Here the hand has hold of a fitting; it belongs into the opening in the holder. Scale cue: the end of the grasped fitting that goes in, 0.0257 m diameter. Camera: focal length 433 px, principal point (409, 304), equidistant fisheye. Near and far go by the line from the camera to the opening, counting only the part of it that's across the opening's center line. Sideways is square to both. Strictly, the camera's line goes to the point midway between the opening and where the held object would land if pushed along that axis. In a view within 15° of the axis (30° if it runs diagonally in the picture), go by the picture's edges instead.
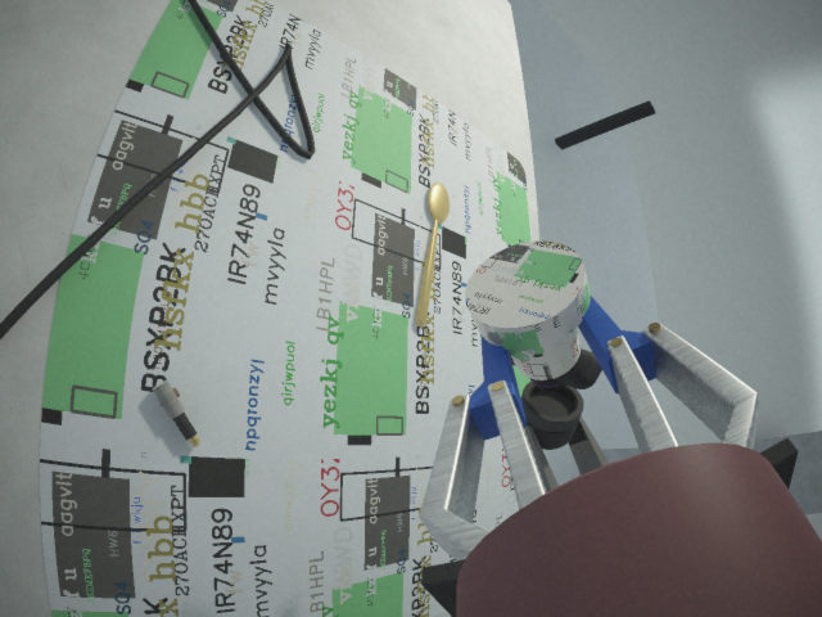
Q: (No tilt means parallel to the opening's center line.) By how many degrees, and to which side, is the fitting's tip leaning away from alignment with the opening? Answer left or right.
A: 20 degrees, right
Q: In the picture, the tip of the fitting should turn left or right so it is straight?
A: left
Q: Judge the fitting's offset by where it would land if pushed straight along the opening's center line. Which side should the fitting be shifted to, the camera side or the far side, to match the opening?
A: The camera side, 2.5 mm.
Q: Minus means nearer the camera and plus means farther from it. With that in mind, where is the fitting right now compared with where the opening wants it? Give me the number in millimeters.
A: +2.5 mm
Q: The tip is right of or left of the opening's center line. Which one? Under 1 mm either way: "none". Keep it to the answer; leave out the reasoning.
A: Left
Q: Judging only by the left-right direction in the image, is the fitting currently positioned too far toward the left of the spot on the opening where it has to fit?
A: Yes
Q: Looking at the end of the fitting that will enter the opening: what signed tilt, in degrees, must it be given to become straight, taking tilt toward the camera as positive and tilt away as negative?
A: 19°
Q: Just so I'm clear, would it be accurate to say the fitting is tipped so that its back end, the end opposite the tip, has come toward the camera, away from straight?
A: Yes
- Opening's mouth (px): (553, 398)
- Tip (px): (553, 371)
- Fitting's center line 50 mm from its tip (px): (532, 306)
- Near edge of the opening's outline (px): (548, 414)
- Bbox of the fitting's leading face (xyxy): [530, 353, 575, 391]
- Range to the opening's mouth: 24.1 cm
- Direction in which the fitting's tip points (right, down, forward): [0.42, 0.69, 0.59]
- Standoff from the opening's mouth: 15.7 mm
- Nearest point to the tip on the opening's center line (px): (560, 377)
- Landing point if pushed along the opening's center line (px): (546, 392)
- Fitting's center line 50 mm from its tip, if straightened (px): (576, 290)
